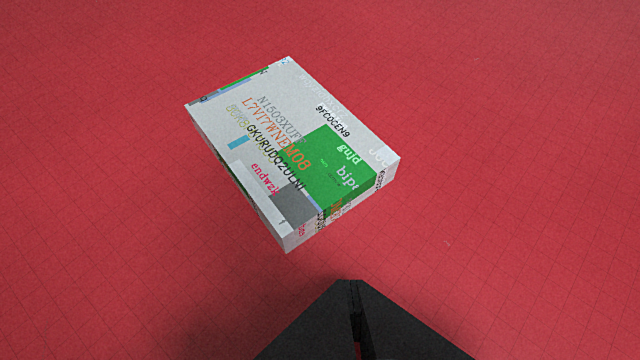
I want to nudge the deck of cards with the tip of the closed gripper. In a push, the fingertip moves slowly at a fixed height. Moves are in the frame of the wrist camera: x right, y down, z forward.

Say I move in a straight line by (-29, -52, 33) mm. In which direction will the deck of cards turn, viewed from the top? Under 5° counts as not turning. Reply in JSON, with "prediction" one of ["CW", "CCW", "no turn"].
{"prediction": "CW"}
